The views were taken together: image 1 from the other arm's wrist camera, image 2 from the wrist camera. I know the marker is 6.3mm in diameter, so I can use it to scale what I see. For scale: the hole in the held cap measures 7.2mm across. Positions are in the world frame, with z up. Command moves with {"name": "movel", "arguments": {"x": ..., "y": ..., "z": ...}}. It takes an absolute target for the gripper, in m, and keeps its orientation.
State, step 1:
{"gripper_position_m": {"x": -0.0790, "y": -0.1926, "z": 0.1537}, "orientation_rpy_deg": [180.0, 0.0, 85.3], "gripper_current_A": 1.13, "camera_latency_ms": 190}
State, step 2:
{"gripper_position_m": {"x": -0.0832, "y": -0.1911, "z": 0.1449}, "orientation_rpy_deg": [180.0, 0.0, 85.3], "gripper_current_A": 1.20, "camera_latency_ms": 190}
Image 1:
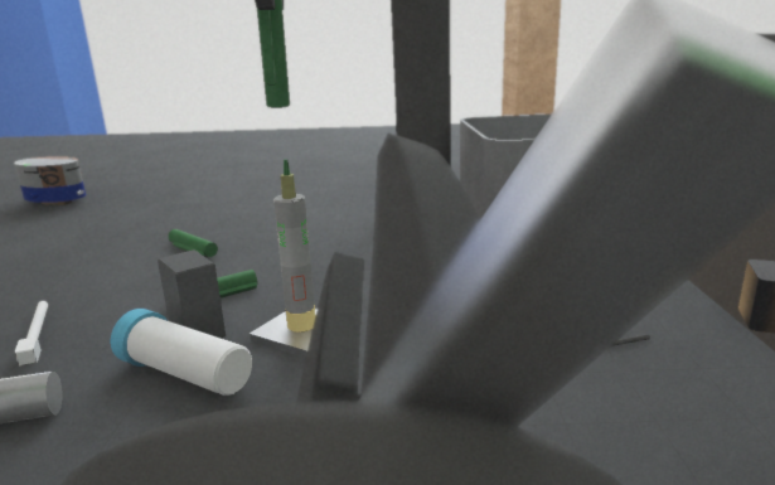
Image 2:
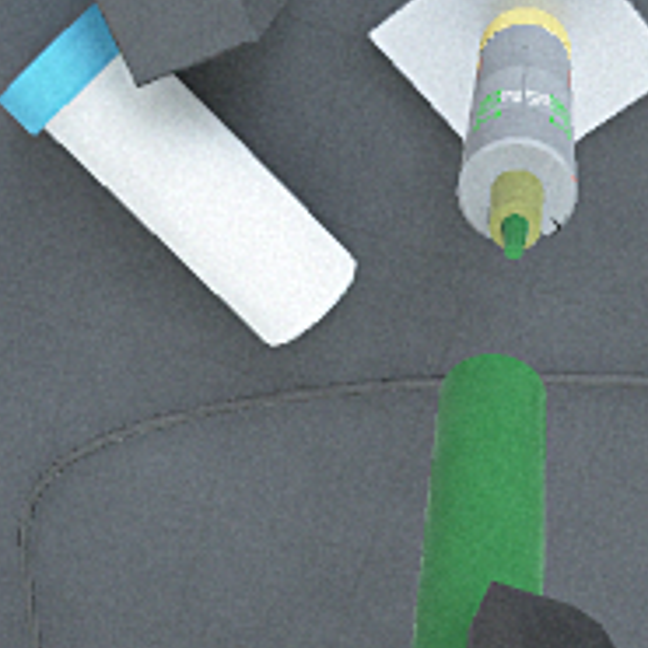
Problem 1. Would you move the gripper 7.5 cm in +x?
{"name": "movel", "arguments": {"x": -0.0082, "y": -0.1911, "z": 0.1449}}
